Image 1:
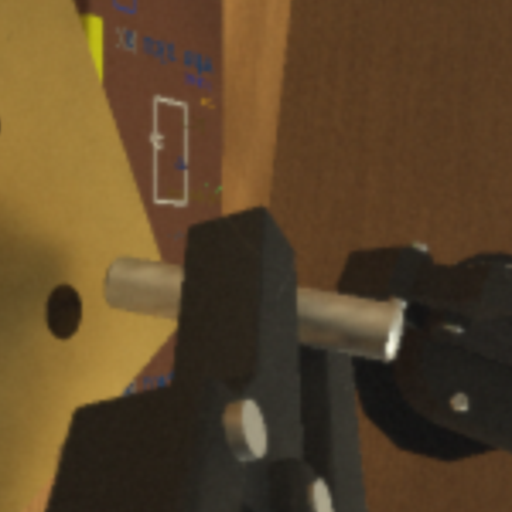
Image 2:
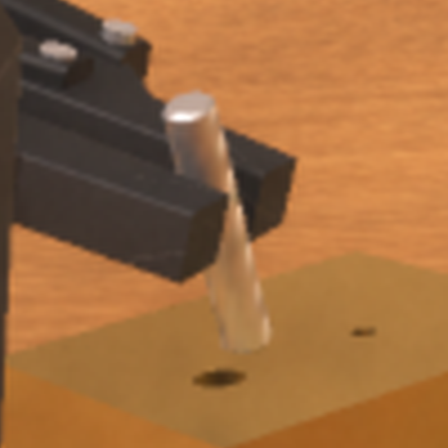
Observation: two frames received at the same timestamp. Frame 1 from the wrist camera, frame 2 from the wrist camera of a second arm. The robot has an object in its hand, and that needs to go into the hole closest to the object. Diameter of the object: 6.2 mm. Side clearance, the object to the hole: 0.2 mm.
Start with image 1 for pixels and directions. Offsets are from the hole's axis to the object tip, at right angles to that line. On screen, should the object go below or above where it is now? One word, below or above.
below
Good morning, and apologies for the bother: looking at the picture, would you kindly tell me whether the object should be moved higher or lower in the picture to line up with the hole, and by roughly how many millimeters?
Lower, by 3.7 mm
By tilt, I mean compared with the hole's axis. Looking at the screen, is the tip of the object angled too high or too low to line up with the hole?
Too high
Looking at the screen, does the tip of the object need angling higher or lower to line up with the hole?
Lower
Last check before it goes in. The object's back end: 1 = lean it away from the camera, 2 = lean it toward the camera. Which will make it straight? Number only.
2
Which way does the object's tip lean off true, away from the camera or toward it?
Toward
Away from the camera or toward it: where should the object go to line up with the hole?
Toward it
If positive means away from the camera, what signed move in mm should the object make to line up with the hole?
-2.2 mm
